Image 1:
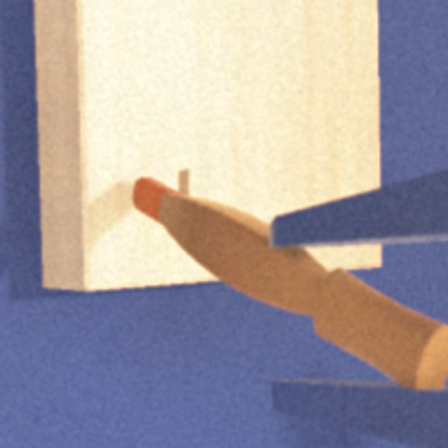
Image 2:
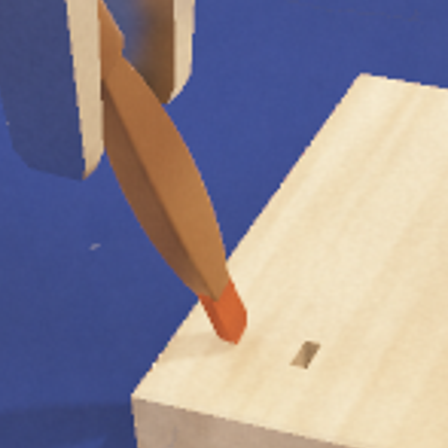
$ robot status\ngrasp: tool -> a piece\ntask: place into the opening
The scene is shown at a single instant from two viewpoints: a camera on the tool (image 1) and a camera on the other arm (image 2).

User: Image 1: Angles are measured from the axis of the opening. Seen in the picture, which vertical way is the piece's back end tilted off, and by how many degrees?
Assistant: Down, 16.9°
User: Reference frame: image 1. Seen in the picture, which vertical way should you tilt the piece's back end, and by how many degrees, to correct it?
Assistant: Up, 16.9°
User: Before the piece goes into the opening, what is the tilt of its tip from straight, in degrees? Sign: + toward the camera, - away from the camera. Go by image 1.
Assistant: -8.6°
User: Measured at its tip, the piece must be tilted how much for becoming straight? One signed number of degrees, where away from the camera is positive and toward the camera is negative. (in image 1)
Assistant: -8.6°
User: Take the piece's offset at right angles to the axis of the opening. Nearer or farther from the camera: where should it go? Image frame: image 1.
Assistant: farther
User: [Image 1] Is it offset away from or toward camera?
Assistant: Toward
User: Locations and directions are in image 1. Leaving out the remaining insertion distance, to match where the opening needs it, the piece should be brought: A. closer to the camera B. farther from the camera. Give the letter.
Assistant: B
